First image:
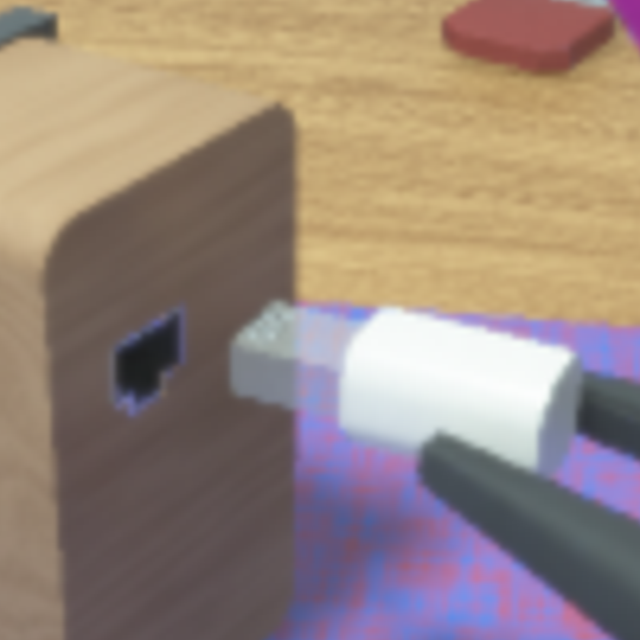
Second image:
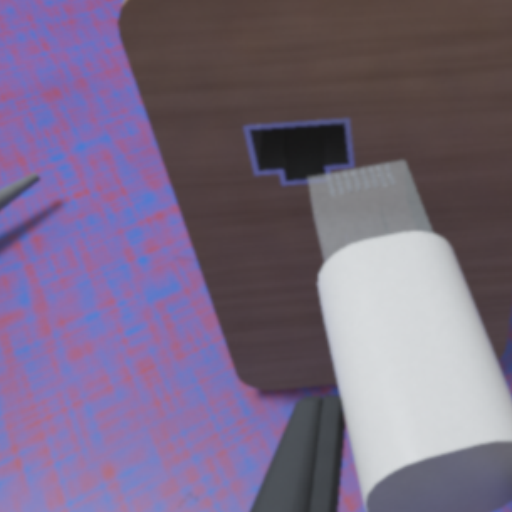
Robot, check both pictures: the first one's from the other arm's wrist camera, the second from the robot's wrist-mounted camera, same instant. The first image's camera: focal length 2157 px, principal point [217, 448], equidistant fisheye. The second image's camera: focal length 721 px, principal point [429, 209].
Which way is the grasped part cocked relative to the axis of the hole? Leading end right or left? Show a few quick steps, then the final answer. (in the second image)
Leading end at [358, 187]
30 mm back along its center line: [423, 401]
If it were straight, that would be at [373, 410]
The difference has a component of 50.0 px right
At about 10.84 px/mm, that's 50.0 / 10.84 = 4.6 mm
Its back end leans asin(4.6 / 30) = 9° that way, so its leading end points left
So: Left
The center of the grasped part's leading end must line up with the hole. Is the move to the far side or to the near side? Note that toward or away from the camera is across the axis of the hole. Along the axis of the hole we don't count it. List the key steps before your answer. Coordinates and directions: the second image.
The second image: leading end at [358, 187], hole at [300, 147]
The first image: leading end at [252, 346], hole at [147, 356]
Let g be the gap along the axis, d the offset away from the second image's camera, and s the offset to the right in the second image
s ≈ 7.1 mm
In the second image it looks 4.7 mm out along the axis: 0.64 g + 0.77 d - 0.04 s = 4.7
In the first image it looks -5.5 mm across the axis (down is positive): 0.85 d - 0.53 s = -5.5
Solving: g = 10.2 mm, d = -2.0 mm
So: Far side
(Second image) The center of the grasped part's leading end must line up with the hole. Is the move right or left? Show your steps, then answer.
Leading end at [358, 187], hole at [300, 147]
Gap along the axis ≈ 10.2 mm
Pushed straight in, it lands at [354, 134]
Its miss has a component of 54.4 px right
Scale that way ≈ 7.69 px/mm
Offset = 54.4 / 7.69 = 7.1 mm
So: Left
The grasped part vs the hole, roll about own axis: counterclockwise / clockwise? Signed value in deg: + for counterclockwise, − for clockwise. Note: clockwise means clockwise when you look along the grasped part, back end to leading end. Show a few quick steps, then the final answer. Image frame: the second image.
Across its leading end, its midline runs from [310, 196] to [405, 179]
Matched to the hole, that would run from [310, 196] to [405, 179]
So it's rolled about 0°
So: 0
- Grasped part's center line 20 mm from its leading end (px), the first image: [406, 384]
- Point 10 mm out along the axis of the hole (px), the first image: [214, 381]
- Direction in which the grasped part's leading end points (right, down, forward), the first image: [-0.88, -0.24, 0.40]
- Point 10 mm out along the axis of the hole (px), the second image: [300, 199]
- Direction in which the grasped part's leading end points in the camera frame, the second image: [-0.27, -0.68, 0.68]
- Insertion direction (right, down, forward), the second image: [-0.12, -0.70, 0.70]
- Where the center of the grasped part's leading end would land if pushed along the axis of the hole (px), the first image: [184, 322]
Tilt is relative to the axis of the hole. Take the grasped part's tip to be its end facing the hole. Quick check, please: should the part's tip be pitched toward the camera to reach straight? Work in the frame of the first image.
No
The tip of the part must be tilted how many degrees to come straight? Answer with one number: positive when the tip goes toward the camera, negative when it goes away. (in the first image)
-7°
